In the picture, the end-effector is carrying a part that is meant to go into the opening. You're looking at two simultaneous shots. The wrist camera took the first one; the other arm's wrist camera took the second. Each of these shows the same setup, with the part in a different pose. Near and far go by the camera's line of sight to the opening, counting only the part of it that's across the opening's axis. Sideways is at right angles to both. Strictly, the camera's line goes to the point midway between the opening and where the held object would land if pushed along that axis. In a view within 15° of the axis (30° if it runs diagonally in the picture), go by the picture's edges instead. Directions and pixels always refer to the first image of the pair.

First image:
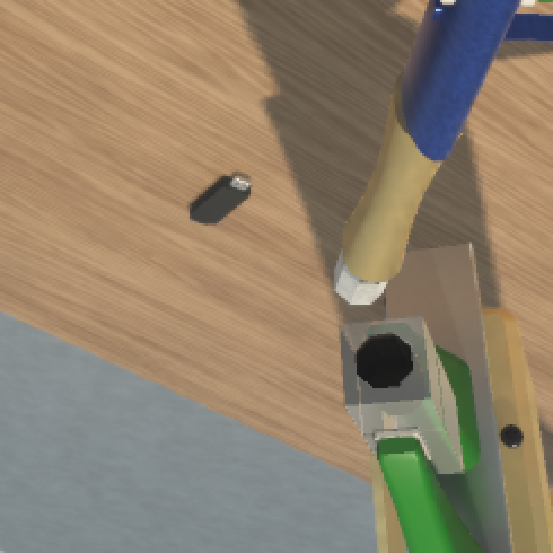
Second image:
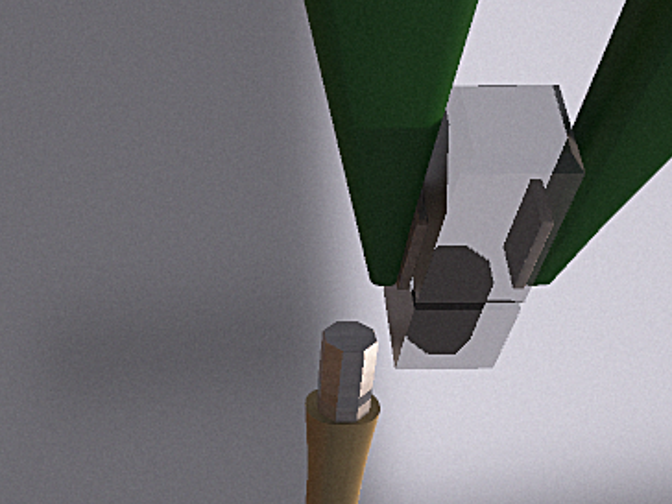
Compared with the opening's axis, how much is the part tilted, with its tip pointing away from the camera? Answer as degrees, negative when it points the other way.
+7

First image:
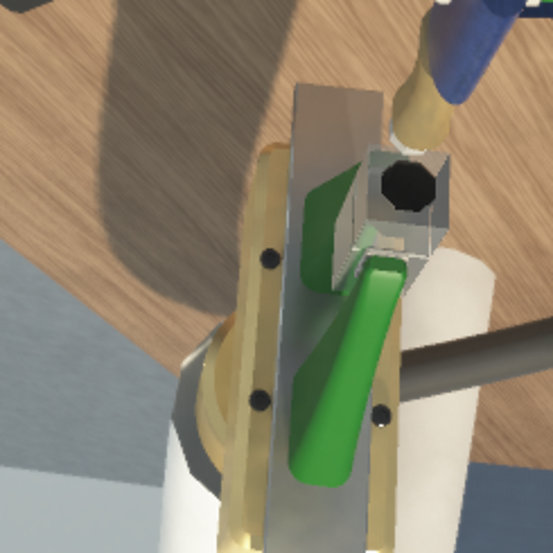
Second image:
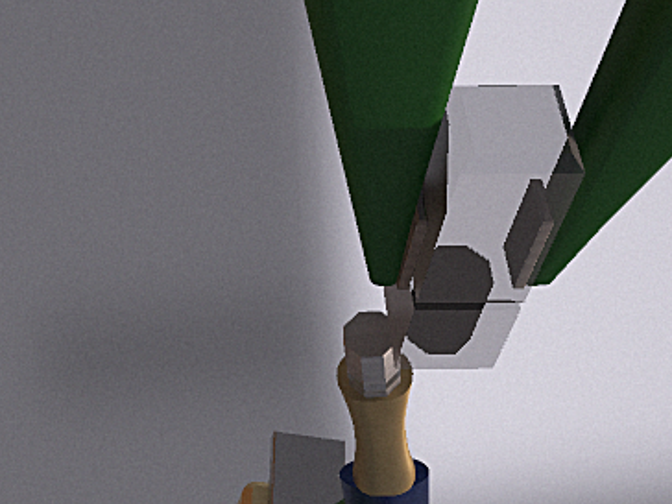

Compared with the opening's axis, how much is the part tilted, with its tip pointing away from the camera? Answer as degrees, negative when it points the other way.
+13

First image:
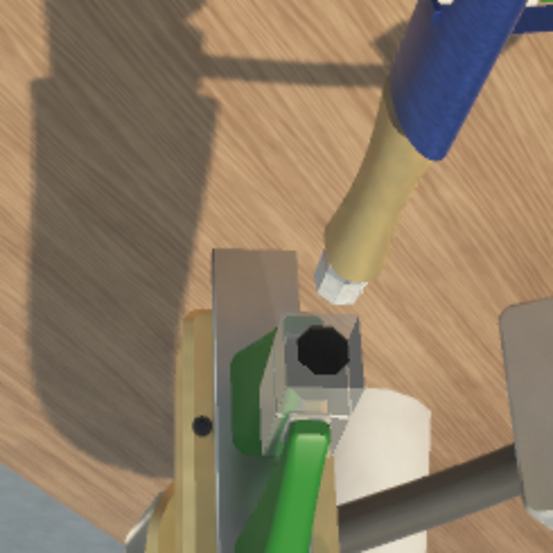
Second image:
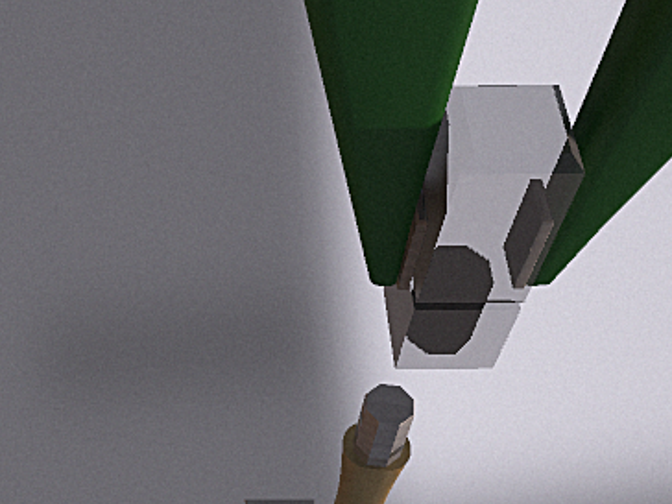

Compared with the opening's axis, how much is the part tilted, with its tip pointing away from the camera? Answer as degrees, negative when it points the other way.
-1
